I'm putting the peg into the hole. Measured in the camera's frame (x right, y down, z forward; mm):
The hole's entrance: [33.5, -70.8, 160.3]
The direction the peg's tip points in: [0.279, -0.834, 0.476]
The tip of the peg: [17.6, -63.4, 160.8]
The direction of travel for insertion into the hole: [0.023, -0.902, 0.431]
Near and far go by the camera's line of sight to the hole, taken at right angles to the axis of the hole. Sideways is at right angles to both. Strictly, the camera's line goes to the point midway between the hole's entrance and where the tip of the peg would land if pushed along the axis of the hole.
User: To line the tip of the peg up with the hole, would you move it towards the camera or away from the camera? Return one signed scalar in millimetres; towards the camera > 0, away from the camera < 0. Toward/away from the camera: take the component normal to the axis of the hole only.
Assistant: 1
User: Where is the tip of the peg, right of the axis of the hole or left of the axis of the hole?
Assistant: left
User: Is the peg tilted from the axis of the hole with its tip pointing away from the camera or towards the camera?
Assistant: away
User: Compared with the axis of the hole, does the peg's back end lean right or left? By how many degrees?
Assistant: 14° left
